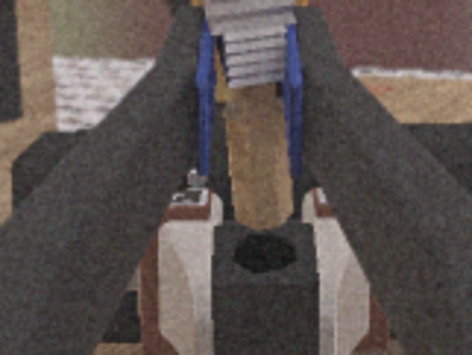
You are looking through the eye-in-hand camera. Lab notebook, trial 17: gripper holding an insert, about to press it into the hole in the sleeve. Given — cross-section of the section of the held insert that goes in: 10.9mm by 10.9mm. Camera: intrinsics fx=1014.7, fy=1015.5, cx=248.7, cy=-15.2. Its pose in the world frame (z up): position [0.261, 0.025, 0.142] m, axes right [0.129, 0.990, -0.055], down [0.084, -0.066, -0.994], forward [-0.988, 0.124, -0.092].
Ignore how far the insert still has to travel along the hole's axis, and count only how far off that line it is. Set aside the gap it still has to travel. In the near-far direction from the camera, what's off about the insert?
It's too far from the camera.
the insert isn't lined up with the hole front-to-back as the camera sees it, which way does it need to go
forward, toward the camera
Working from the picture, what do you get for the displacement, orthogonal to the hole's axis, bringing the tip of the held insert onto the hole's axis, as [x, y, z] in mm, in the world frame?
[4.4, -0.7, -1.1]
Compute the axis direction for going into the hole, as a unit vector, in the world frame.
[-0.25, 0.00, -0.97]
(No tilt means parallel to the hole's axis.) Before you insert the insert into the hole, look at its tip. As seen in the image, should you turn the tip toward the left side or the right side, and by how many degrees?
The left side, 3 degrees
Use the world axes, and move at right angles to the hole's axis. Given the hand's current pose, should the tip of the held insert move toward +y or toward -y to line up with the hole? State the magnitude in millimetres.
-y, 0.7 mm
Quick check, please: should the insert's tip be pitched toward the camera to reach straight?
Yes
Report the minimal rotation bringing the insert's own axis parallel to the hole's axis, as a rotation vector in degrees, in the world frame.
[-4, -7, 1]
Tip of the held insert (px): (263, 211)
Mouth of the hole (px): (264, 252)
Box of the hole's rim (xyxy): [234, 235, 294, 270]
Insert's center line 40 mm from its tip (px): (248, 32)
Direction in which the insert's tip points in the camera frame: [0.07, 0.89, 0.45]
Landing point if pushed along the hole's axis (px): (264, 239)
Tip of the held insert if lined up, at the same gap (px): (263, 224)
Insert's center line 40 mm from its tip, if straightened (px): (259, 20)
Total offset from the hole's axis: 4.6 mm
